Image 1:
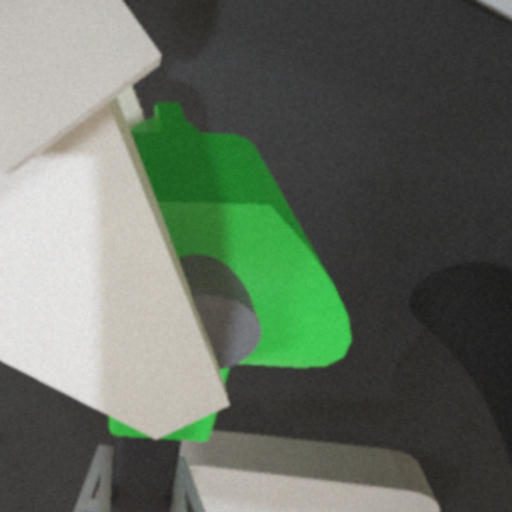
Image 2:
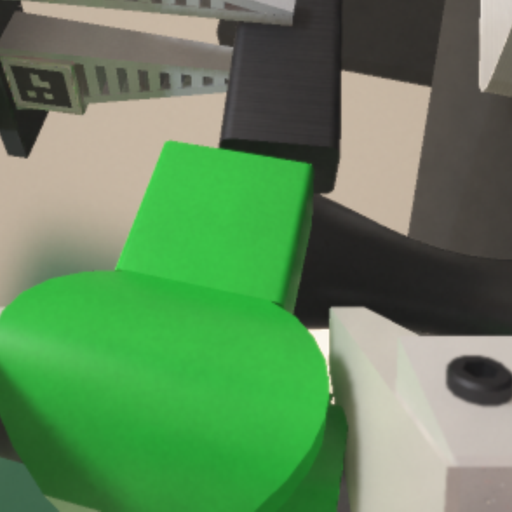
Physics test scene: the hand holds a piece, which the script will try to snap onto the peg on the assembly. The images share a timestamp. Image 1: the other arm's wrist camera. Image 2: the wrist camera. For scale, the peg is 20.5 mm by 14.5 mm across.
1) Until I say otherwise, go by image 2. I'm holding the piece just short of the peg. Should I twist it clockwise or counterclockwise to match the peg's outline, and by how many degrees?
Clockwise, 3 degrees.
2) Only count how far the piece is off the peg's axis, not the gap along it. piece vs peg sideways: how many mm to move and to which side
6.1 mm, right
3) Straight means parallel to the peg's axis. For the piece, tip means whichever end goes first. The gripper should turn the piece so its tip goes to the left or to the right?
So the tip goes to the left.
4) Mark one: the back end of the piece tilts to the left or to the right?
left
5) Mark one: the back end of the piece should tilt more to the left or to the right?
right
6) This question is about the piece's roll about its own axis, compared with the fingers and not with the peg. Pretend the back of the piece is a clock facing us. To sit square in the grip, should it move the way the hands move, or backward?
It should move the way the hands move, 3°.
